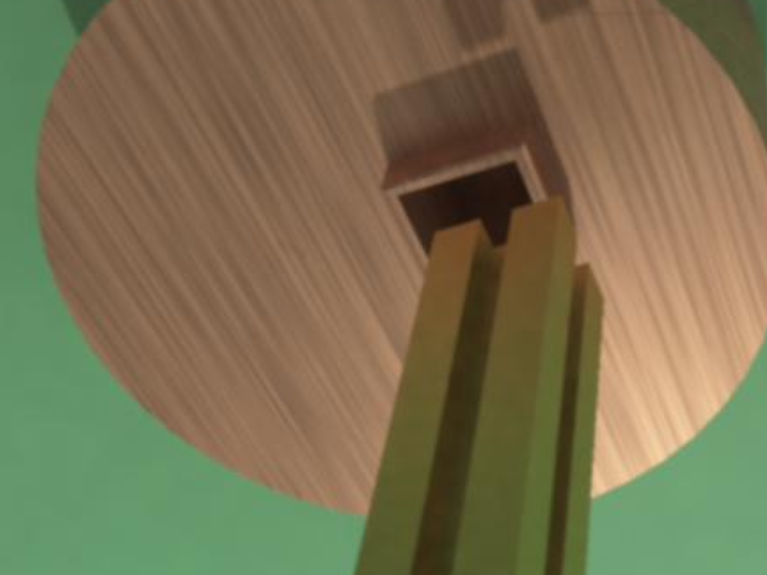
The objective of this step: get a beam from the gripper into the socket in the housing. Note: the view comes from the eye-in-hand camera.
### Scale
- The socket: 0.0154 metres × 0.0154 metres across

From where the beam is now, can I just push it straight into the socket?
Not yet. Move the beam 5.6 mm left and 2.8 mm away from the camera. Then guide it straight in.

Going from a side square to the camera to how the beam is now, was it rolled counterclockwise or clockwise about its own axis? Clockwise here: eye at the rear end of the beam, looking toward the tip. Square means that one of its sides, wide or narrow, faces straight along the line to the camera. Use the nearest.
Counterclockwise
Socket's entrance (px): [478, 229]
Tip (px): [520, 266]
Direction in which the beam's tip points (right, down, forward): [0.21, -0.68, 0.71]
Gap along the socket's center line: 10.0 mm
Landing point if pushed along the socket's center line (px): [527, 217]
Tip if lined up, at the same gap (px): [468, 277]
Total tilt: 0 degrees
